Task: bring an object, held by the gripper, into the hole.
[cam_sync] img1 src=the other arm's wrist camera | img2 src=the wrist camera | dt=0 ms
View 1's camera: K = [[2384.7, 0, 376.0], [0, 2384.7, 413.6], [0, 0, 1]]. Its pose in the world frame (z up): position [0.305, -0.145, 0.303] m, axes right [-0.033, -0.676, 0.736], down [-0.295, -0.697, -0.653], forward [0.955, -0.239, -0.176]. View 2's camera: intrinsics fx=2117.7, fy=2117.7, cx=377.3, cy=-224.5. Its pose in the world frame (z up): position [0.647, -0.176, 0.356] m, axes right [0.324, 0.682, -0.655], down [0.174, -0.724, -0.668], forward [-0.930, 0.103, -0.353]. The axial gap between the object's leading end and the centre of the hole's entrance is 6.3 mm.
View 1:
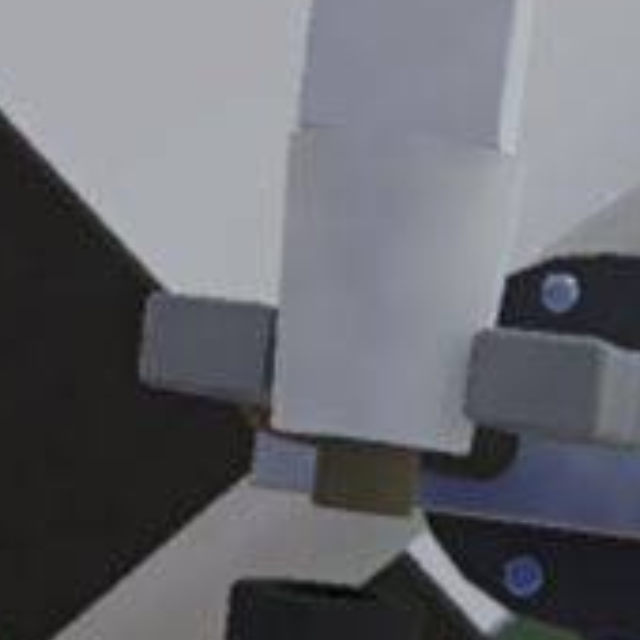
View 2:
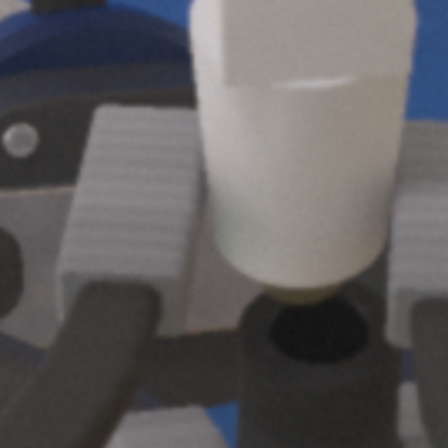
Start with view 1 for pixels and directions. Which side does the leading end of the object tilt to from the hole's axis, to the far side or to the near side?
near side
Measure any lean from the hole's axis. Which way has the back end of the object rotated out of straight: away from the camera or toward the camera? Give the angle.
Away from the camera, 3°
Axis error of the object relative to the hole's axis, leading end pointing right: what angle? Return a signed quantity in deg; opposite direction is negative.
-1
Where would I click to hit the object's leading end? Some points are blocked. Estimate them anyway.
[360, 512]
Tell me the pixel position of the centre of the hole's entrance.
[327, 590]
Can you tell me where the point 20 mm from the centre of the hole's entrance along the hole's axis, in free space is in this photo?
[356, 331]
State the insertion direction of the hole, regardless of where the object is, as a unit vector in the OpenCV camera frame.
[-0.11, 0.99, 0.03]
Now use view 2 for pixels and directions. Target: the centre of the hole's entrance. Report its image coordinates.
[319, 327]
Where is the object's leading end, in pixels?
[300, 273]
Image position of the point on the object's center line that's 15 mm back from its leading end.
[301, 140]
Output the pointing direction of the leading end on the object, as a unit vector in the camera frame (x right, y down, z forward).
[-0.03, 0.87, 0.49]
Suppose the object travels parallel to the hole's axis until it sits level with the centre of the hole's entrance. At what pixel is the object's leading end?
[299, 329]
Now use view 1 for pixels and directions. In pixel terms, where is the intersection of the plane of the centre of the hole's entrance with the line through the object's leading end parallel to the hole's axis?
[351, 593]
